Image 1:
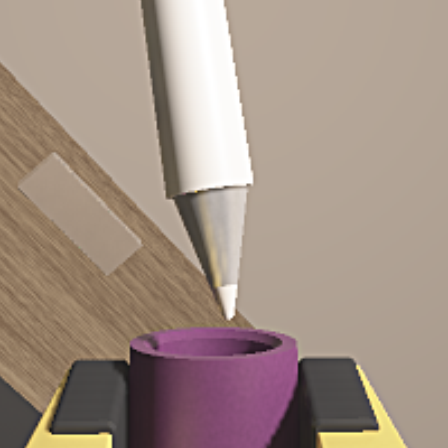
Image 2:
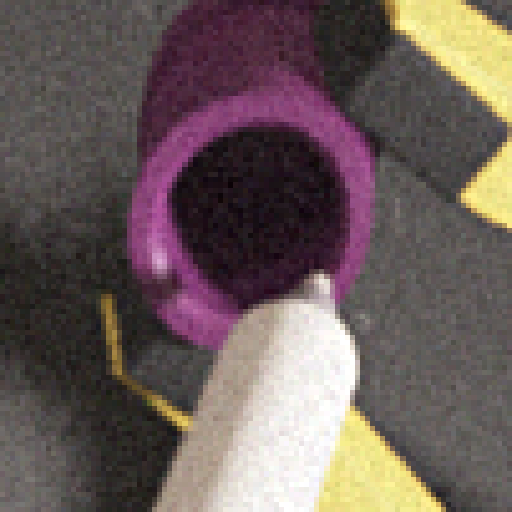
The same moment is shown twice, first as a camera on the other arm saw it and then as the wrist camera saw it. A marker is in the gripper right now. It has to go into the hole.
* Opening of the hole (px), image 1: (213, 341)
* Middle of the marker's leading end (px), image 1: (228, 318)
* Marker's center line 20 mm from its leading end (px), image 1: (208, 179)
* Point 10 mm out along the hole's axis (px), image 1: (212, 273)
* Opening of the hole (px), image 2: (248, 229)
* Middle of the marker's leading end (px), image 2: (319, 280)
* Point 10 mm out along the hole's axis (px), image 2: (244, 269)
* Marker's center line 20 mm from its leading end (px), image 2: (282, 379)
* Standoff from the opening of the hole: 0.0046 m
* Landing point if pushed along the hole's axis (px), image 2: (320, 262)
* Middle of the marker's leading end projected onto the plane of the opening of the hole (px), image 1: (229, 352)

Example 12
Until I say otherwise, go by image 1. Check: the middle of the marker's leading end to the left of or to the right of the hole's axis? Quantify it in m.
0.0023 m right

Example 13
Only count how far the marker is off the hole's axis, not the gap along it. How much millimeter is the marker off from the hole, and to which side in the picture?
2.3 mm to the right

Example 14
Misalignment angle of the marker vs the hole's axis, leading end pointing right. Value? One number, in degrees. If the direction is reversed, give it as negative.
8.2

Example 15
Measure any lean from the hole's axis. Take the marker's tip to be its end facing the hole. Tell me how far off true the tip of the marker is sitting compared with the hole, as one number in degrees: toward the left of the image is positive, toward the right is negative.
-8.2°

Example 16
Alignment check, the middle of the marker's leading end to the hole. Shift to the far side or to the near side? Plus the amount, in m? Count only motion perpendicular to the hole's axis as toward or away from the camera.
0.0082 m to the far side

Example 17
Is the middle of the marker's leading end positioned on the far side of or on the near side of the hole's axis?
Near side

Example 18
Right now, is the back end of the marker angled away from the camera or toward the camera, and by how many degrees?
Away from the camera, 4.9 degrees

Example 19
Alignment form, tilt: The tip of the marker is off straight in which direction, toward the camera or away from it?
The tip is off straight by 4.9° toward the camera.

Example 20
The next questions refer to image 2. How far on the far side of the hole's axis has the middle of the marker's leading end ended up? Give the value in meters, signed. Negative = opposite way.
0.0035

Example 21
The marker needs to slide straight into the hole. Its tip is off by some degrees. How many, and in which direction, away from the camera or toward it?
3.3 degrees, toward the camera.

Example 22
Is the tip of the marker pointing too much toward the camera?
Yes
